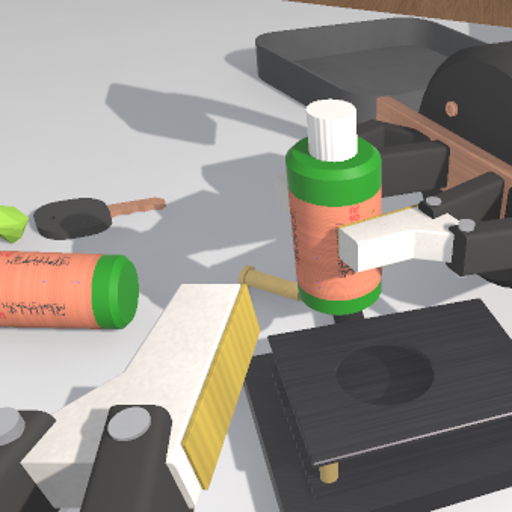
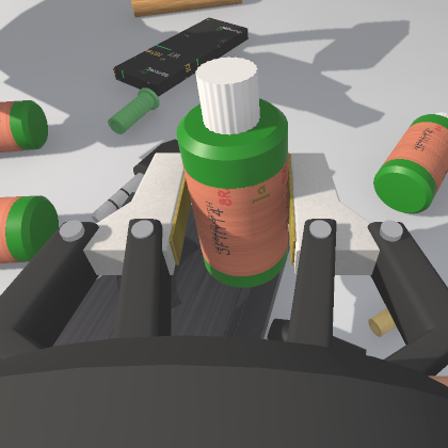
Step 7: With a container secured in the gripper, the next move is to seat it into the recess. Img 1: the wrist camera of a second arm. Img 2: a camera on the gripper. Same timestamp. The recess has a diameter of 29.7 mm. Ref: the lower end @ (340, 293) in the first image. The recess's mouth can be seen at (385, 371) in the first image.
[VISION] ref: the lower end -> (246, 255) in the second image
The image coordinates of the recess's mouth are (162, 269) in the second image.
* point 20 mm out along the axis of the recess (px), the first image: (387, 318)
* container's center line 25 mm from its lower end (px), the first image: (337, 227)
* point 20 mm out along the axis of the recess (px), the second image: (150, 232)
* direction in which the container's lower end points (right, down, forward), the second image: [0.03, 0.77, 0.63]
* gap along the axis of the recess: 11.2 mm
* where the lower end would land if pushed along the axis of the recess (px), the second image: (247, 274)
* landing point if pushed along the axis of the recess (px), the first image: (340, 321)
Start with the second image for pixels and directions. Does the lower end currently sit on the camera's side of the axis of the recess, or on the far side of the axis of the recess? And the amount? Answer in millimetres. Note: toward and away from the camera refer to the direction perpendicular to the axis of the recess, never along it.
10.1 mm to the camera's side
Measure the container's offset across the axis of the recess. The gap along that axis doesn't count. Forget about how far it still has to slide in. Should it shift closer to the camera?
No
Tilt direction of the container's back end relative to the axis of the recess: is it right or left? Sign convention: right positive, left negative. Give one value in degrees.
-0.7
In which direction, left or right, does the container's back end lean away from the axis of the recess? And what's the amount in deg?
0.7° left
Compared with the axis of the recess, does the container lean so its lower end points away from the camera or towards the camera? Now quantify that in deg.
3.8° towards
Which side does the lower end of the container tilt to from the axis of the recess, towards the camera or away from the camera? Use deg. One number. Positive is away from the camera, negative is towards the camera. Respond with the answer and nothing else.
-3.8
